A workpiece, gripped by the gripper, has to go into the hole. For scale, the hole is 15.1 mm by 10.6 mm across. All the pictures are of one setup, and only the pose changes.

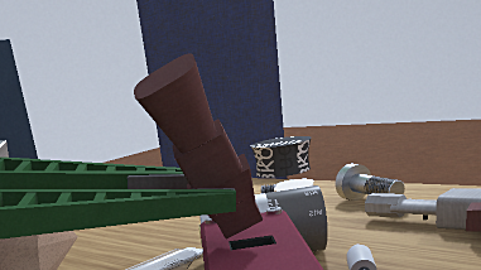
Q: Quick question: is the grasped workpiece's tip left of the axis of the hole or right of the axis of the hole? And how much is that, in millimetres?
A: Left, 3 mm
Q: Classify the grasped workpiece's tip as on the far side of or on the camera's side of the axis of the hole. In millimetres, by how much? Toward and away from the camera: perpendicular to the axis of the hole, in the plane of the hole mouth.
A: Far side, 4 mm
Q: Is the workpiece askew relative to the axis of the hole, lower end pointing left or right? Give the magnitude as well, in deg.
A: Right, 18.8 deg
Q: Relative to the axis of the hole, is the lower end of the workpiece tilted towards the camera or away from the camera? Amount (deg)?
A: Away, 16.1 deg
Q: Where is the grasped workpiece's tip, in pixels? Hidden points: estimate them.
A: x=242, y=223

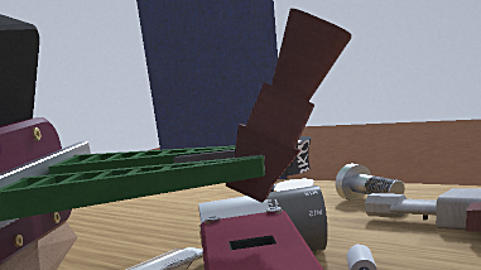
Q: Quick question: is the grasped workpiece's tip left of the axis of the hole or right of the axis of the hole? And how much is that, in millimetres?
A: 0 mm
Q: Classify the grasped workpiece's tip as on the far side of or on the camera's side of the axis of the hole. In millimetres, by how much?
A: Far side, 6 mm
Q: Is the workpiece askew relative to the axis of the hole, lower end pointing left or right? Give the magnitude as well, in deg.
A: Left, 30.5 deg
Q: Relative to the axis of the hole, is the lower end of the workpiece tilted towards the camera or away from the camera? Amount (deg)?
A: Towards, 3.1 deg
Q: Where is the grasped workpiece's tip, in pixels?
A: x=245, y=193

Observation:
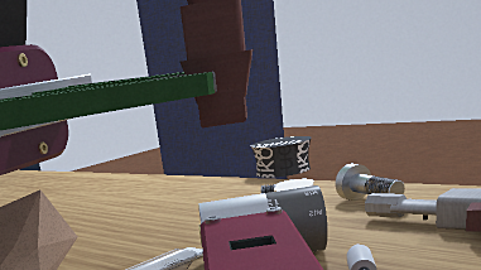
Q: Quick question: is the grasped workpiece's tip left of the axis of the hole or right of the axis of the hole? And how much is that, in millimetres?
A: Left, 5 mm
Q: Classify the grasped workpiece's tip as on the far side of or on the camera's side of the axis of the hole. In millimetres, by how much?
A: Camera's side, 1 mm
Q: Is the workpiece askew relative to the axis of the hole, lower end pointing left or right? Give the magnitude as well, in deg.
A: 0.0 deg
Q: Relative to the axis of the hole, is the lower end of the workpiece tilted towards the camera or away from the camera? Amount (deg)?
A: 0.0 deg
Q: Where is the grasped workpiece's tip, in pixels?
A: x=224, y=123

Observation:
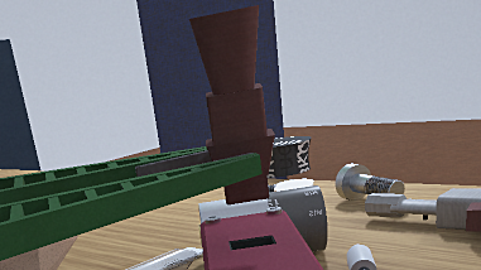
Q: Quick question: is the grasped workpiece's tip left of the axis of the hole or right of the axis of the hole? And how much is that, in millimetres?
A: 0 mm
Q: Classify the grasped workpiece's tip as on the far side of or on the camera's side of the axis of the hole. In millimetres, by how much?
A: 0 mm
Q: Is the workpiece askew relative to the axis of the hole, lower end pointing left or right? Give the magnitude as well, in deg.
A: Right, 1.2 deg
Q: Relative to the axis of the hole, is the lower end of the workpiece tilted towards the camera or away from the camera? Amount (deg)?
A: Away, 3.0 deg
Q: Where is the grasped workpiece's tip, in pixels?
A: x=247, y=198

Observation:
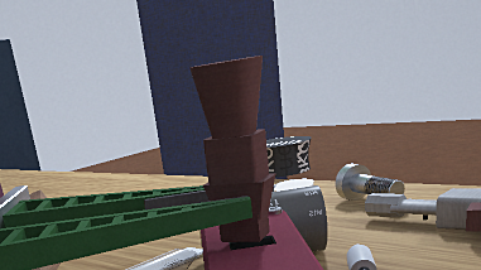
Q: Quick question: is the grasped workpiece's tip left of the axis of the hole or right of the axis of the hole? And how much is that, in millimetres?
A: Left, 2 mm
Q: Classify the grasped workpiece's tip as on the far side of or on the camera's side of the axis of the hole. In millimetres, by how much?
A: 0 mm
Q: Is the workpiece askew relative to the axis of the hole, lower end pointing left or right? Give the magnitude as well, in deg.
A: 0.0 deg
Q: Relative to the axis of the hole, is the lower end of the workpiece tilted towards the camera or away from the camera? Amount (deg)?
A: 0.0 deg
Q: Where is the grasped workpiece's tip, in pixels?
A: x=245, y=237

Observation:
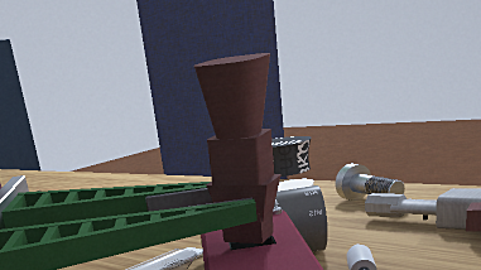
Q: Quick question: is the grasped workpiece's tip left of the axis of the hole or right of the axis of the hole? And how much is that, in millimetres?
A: Left, 1 mm
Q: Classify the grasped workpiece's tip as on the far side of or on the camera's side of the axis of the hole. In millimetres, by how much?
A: Camera's side, 2 mm
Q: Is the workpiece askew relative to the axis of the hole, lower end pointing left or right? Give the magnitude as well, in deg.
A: Left, 0.8 deg
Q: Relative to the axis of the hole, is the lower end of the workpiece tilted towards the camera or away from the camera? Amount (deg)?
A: Away, 3.5 deg
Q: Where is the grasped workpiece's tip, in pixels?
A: x=248, y=237

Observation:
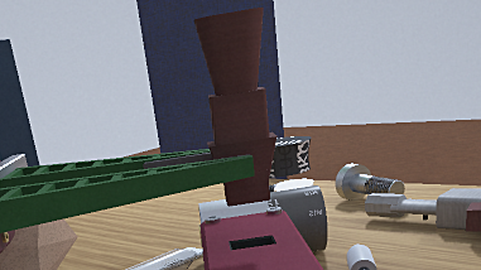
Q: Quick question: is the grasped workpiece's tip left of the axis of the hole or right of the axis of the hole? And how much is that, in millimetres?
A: 0 mm
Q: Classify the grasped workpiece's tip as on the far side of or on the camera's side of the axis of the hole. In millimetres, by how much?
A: 0 mm
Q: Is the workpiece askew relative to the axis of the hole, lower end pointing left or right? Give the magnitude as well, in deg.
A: 0.0 deg
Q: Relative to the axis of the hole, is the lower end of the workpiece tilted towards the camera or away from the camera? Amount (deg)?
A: 0.0 deg
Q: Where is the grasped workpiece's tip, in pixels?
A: x=247, y=200
